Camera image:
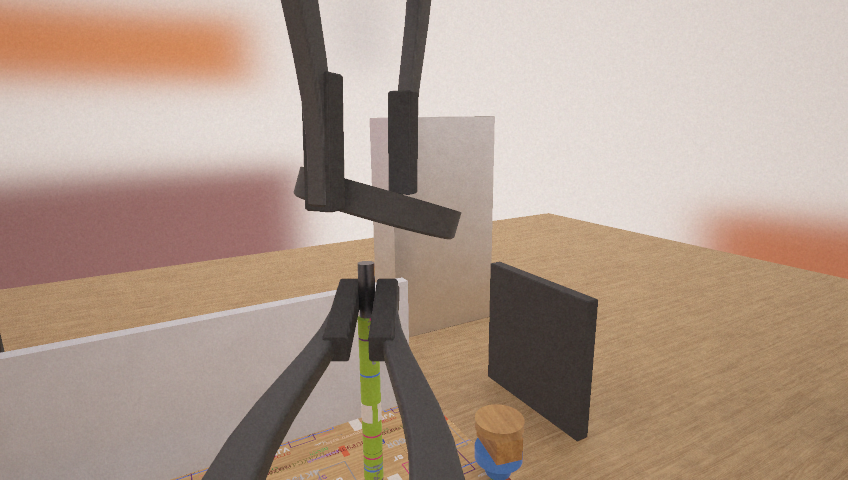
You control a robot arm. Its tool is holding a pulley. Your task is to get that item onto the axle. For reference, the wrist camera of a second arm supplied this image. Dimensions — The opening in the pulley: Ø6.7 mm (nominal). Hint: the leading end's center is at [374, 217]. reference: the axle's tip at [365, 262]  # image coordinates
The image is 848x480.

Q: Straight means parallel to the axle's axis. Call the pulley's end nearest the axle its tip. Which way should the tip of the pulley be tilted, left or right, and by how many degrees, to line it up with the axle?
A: Right, 17 degrees

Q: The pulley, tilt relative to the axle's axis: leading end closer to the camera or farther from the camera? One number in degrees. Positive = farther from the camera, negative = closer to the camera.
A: -6

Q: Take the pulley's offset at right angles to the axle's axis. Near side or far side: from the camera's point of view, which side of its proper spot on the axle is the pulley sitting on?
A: Far side

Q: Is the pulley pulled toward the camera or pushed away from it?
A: pushed
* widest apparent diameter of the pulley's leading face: 166 px
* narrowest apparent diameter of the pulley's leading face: 8 px
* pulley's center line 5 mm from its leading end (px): [378, 202]
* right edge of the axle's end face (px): [374, 262]
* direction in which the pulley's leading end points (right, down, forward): [-0.27, 0.96, 0.06]
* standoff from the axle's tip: 15.1 mm
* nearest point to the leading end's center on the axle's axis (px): [364, 218]
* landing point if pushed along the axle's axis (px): [376, 260]
